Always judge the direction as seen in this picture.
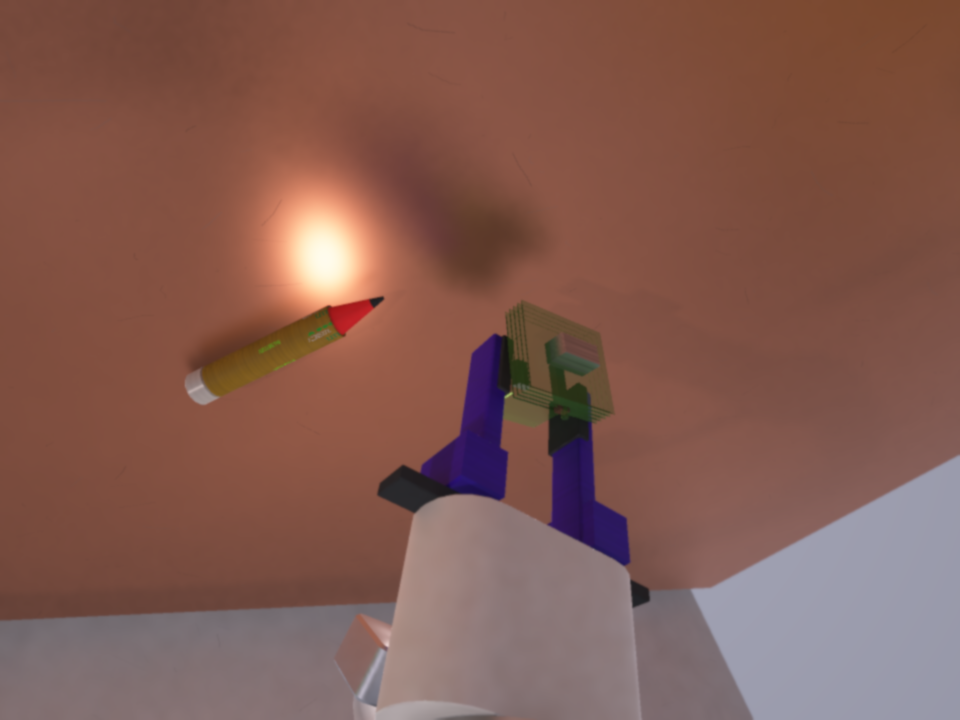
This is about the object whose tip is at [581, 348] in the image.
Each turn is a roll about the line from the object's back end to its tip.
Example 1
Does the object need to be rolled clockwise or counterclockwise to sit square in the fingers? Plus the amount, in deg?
clockwise, 15°

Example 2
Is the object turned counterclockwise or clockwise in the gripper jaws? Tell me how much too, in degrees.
counterclockwise, 15°

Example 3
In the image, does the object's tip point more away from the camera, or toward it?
toward
